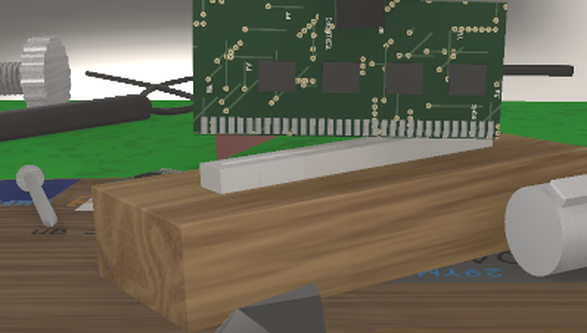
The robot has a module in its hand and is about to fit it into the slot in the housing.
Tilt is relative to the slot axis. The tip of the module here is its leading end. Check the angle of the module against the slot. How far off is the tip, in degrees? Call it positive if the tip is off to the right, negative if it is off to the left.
-3.4°
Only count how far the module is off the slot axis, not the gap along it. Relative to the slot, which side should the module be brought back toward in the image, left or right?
Right
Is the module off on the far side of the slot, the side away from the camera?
No
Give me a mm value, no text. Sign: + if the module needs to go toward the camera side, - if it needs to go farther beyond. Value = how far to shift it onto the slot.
-6.0
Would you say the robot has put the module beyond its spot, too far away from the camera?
No
